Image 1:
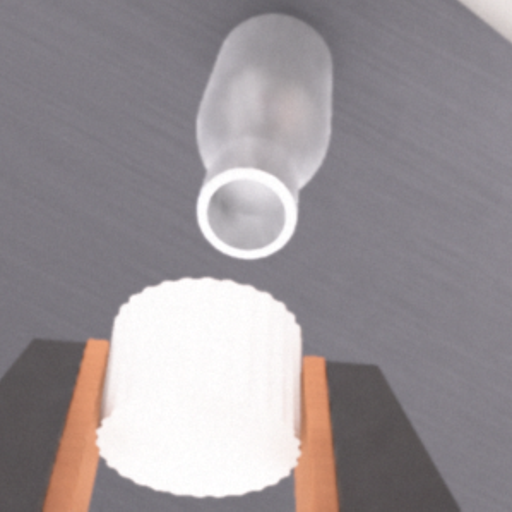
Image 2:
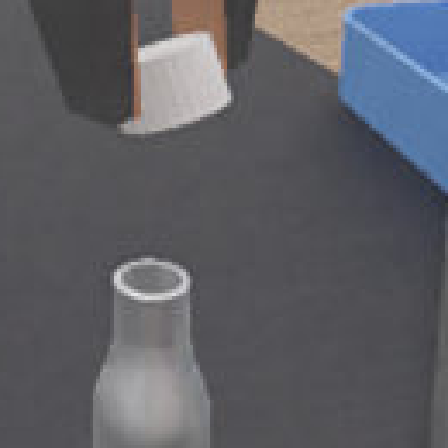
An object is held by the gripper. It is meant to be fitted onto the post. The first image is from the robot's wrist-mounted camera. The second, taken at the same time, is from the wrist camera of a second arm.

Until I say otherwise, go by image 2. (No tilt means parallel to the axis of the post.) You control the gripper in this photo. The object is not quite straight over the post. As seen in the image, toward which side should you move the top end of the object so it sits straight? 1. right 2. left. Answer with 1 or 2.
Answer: 1

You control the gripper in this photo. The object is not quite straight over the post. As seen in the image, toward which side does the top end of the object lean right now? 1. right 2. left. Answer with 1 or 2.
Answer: 2

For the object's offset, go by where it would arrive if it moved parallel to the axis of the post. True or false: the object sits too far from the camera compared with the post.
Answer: False

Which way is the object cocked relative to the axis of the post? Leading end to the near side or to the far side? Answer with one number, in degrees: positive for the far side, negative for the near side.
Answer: -11

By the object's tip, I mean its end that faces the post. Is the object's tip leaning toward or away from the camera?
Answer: It's leaning toward the camera.

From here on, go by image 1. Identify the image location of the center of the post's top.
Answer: (246,215)

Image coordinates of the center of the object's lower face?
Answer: (207,335)

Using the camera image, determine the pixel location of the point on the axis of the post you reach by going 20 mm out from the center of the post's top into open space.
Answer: (230,294)

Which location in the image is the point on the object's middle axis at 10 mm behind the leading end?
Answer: (200,423)

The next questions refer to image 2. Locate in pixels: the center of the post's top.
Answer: (151,278)

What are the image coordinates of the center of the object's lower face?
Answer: (176,115)

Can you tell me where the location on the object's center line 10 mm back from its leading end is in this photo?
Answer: (159,63)

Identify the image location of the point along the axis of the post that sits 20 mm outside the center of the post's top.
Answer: (151,185)

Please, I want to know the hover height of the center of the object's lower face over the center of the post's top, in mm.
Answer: 35.6

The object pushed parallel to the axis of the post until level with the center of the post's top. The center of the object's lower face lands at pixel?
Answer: (175,286)

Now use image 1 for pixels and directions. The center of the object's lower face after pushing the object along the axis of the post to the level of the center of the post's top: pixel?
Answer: (241,182)

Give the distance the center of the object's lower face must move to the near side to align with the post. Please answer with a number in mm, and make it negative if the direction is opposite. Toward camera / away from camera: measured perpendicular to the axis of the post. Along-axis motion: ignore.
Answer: -5.0

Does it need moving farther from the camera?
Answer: Yes.

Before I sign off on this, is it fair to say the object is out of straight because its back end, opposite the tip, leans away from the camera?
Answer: Yes

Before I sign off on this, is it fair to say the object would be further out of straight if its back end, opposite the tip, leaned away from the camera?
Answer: Yes
